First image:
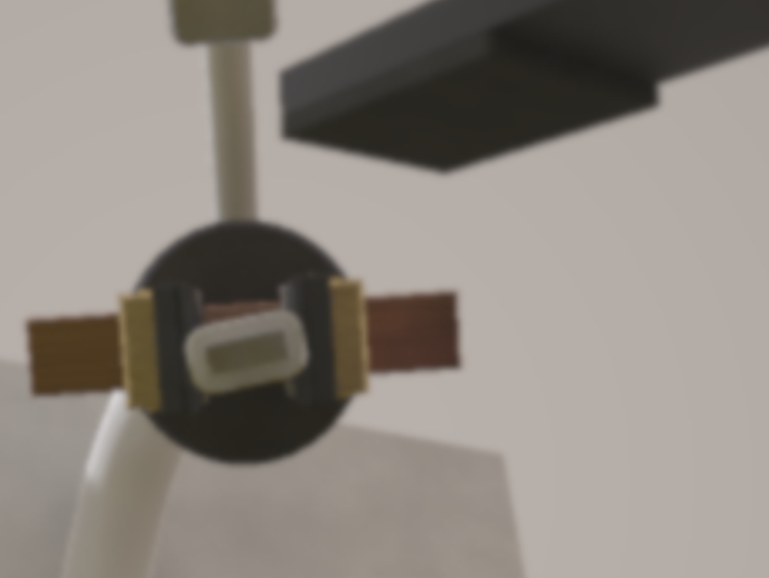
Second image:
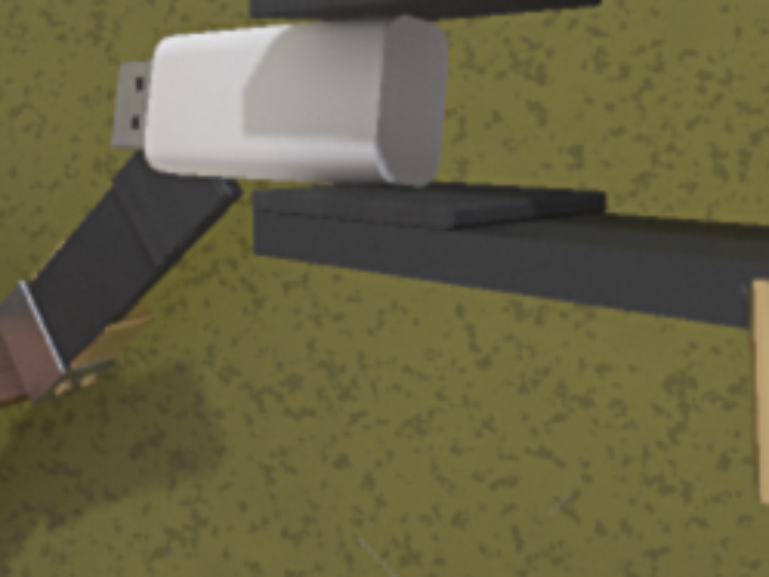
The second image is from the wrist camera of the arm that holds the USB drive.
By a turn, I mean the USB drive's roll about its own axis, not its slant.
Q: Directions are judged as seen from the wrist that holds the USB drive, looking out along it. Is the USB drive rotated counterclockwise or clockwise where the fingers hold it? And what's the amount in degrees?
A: clockwise, 9 deg
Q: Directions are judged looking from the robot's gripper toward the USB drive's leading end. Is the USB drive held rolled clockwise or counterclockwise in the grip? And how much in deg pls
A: clockwise, 9 deg
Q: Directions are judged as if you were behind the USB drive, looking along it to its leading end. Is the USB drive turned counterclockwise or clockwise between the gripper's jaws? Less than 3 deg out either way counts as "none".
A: clockwise
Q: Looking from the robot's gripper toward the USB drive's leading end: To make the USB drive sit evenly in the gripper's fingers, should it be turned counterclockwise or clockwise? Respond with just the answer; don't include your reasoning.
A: counterclockwise
